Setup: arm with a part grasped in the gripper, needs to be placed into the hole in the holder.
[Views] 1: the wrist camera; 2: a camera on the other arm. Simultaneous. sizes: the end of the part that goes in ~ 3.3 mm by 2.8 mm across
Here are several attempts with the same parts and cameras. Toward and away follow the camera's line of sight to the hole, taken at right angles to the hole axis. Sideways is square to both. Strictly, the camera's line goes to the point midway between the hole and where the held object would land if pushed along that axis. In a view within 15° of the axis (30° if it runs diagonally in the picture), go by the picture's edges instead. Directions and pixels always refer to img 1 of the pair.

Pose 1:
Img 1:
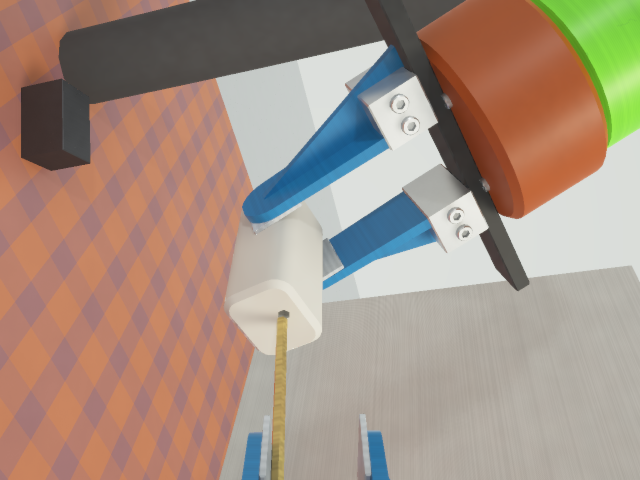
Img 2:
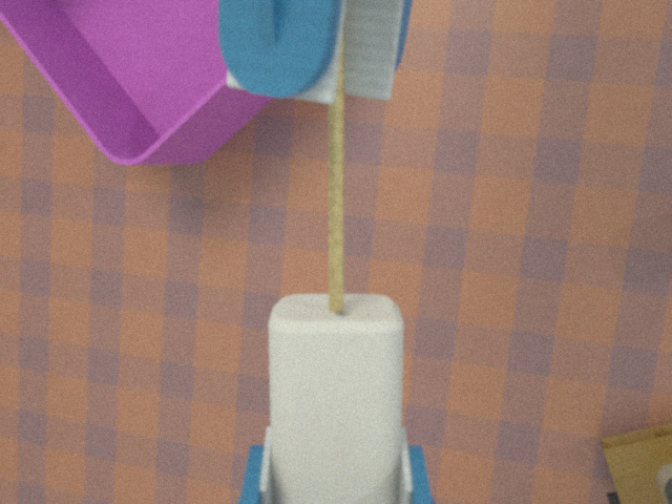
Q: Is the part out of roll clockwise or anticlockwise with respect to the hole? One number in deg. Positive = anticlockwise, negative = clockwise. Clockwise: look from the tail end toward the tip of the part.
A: -11
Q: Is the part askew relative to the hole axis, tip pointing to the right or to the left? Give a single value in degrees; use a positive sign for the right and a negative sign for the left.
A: -2
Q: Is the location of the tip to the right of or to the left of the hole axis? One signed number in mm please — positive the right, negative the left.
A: -0.4
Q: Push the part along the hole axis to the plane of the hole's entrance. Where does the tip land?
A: (282, 319)
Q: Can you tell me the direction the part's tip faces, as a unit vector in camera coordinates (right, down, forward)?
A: [-0.03, -0.59, 0.81]
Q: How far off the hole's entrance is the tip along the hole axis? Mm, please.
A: 0.2 mm

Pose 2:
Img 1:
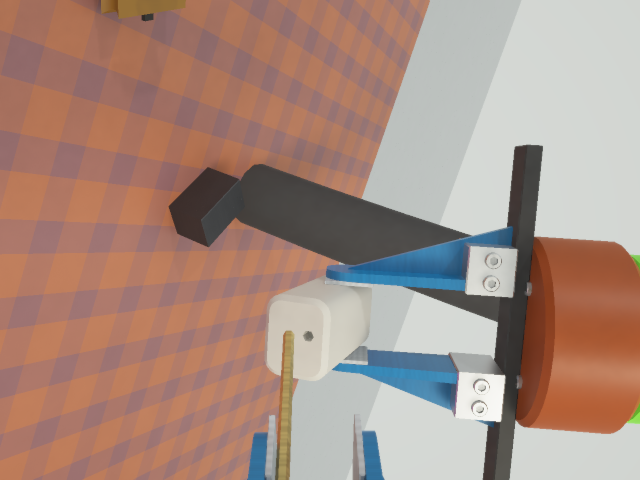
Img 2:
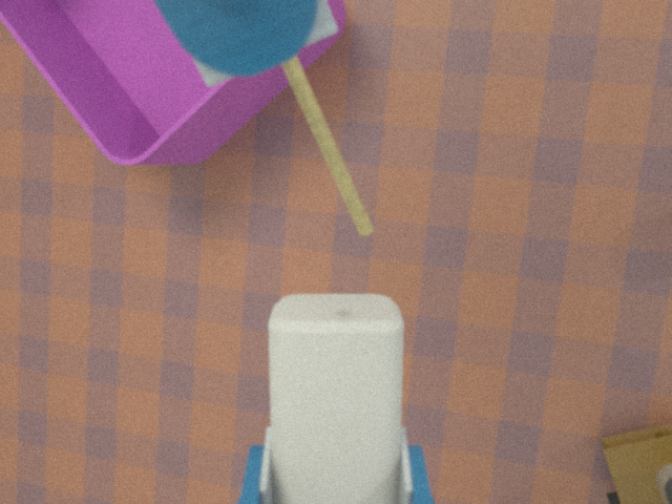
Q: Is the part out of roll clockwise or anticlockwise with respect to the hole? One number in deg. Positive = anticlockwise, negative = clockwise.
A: 0
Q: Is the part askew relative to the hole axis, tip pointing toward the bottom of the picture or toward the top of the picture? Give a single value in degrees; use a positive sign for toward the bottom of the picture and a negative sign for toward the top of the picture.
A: -31
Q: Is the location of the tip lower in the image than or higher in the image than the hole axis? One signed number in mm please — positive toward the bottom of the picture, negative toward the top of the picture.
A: -3.6
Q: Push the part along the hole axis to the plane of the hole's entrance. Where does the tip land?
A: (309, 322)
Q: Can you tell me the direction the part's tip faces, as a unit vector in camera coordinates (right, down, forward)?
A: [-0.01, -0.48, 0.88]
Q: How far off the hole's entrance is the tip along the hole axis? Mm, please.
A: 16.7 mm
